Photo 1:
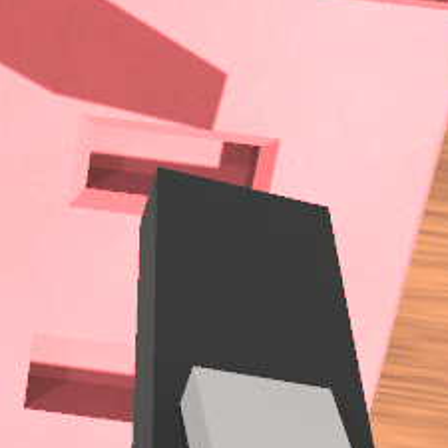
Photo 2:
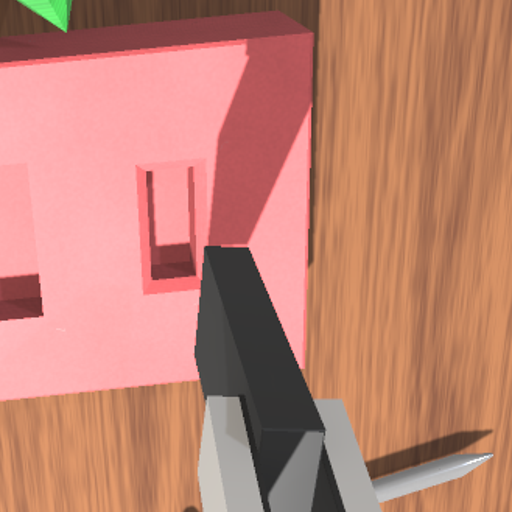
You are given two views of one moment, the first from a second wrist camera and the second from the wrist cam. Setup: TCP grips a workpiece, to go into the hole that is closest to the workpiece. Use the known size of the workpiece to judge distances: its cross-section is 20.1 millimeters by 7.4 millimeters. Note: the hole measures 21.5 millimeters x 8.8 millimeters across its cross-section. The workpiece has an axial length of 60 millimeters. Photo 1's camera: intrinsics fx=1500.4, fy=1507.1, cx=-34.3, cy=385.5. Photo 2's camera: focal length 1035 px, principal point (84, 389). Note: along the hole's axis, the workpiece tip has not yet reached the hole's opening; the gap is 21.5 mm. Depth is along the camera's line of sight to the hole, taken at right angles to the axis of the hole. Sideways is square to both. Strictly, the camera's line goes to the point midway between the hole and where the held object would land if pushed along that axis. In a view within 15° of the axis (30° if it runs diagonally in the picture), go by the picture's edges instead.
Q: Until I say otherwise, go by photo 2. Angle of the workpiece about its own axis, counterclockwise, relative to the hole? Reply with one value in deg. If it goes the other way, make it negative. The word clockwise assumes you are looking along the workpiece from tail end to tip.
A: -7
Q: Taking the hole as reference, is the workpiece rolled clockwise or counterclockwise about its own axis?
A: clockwise
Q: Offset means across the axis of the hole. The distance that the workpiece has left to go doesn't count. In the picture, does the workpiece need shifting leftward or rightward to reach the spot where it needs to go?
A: It needs shifting leftward.
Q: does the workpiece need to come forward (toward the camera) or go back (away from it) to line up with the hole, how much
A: forward, 7 mm
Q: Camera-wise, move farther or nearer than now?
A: Nearer
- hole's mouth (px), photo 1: (172, 173)
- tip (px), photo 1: (233, 213)
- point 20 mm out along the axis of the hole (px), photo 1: (174, 237)
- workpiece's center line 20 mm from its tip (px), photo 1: (239, 302)
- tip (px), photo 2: (220, 301)
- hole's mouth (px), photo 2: (173, 228)
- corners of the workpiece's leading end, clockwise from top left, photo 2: (204, 245), (248, 246), (235, 355), (193, 354)
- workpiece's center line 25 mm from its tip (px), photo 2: (241, 369)
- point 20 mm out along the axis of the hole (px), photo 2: (191, 268)
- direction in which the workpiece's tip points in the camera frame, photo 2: [-0.01, -0.47, 0.88]
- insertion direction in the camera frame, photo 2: [-0.07, -0.47, 0.88]
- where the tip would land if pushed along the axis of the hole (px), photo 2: (198, 256)
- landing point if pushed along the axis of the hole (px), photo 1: (224, 145)
